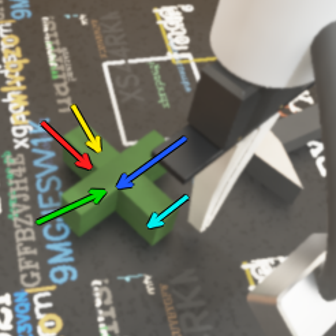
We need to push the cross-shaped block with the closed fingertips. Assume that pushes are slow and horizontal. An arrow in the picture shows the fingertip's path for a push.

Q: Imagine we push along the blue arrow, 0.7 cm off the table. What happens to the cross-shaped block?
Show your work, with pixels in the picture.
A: The push goes from (184, 138) to (119, 186).
In the picture, it goes mostly left.
The center of mass is at (117, 182). Projected to the push's height, it's at (116, 188).
The push's line passes through the center of mass.
Pushing left, through the center of mass, slides it with almost no turn.
Answer: It slides along with almost no turn.
